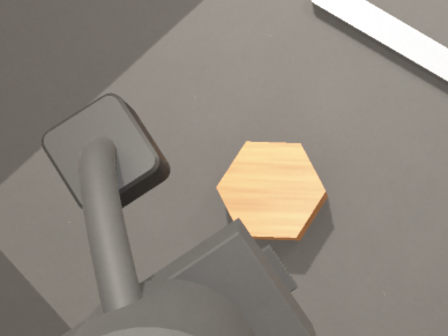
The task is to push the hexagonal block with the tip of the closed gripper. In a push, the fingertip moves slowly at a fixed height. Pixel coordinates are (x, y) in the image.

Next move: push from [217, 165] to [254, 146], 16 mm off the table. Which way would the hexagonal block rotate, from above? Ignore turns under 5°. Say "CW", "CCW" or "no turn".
CW

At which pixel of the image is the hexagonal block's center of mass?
[273, 192]

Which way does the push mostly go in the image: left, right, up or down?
right
